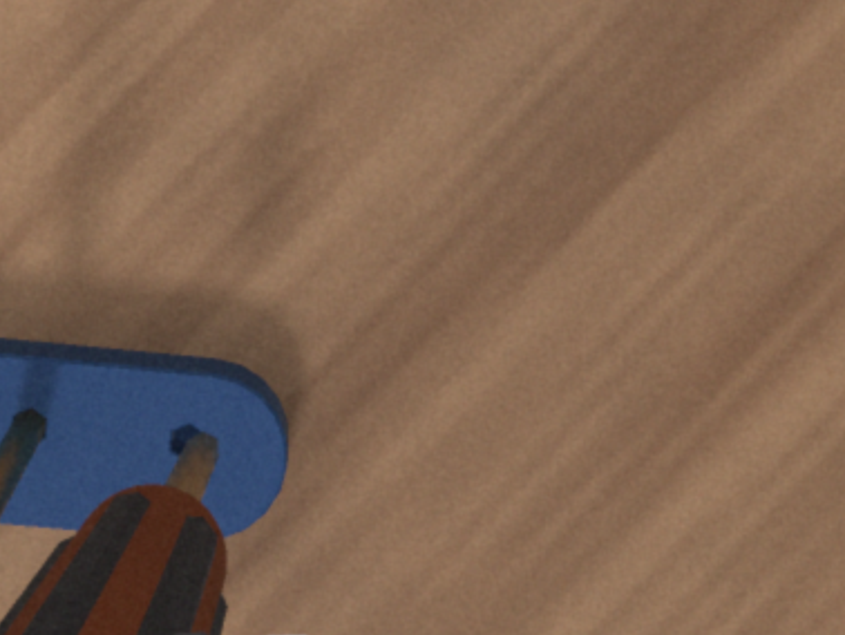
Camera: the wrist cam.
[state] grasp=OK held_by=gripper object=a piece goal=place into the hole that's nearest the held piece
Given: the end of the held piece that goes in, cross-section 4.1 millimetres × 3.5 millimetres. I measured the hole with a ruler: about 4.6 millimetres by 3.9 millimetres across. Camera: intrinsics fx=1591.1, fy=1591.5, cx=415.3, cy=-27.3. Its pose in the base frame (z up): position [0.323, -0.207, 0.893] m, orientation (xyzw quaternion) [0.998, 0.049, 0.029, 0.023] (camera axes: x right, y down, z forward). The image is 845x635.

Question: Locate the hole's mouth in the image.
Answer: [187, 442]

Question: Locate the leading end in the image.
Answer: [203, 448]

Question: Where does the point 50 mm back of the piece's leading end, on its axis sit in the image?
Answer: [156, 548]

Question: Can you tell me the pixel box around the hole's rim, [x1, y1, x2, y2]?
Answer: [170, 424, 204, 459]

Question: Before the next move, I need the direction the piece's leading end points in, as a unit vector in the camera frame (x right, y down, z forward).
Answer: [-0.05, 0.12, 0.99]

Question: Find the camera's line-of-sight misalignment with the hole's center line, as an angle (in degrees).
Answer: 19.7 degrees

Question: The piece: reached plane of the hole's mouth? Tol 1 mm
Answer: No

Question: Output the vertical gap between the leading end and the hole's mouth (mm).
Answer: 9.3 mm

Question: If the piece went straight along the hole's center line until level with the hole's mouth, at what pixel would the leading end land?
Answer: [209, 422]

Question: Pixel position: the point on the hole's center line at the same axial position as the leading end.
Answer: [180, 469]

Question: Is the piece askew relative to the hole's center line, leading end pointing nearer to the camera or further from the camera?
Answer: Further

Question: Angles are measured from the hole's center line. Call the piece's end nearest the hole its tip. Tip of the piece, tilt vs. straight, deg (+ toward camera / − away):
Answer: -9.7°

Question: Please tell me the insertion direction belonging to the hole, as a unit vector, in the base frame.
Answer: [0.00, 0.00, -1.00]

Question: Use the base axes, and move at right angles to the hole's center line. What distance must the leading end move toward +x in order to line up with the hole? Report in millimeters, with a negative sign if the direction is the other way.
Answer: -2.4

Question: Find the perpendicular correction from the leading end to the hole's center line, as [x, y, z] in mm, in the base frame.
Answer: [-2.4, -2.7, 0.0]

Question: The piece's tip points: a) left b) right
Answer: b

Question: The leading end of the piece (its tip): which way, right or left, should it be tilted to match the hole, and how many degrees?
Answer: Left, 2.5°

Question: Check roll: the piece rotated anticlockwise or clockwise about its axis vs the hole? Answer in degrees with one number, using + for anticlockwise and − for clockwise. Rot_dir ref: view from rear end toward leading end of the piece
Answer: 7.5

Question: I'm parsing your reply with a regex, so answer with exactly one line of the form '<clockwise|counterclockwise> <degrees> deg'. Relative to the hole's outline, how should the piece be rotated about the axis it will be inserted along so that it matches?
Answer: clockwise 7.5 deg

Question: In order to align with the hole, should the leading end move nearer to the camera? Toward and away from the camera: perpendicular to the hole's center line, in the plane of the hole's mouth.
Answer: No

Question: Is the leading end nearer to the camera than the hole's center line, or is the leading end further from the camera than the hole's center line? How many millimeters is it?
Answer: Nearer, 3.0 mm

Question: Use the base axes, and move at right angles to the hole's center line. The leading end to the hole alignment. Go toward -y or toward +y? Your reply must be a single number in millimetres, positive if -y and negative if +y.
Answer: 2.7
